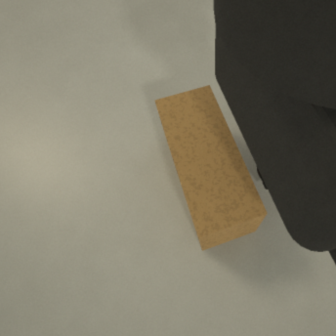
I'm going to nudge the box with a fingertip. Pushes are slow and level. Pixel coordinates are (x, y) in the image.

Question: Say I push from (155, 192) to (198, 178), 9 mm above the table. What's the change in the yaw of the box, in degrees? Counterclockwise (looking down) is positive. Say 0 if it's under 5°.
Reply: 0

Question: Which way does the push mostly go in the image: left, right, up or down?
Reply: right
